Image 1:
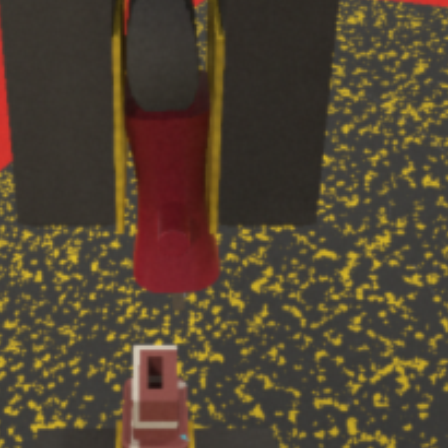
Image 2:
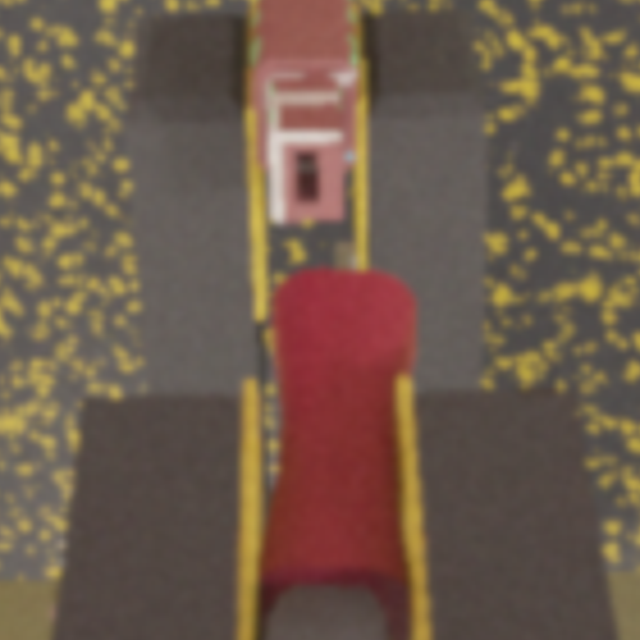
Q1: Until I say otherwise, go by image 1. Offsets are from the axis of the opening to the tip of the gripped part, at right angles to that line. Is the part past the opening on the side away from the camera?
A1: Yes
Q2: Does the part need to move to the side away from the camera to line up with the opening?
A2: No
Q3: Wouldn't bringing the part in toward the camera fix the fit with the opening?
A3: Yes
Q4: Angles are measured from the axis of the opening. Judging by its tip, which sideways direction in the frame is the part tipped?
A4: Right
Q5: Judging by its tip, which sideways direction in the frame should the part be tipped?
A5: Left
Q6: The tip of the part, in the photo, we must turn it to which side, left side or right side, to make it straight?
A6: left
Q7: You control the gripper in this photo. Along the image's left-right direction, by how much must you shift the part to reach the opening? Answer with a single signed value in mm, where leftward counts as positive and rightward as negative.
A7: +3.0 mm
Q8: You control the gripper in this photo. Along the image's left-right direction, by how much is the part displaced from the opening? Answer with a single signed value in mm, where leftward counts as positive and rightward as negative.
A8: -3.0 mm
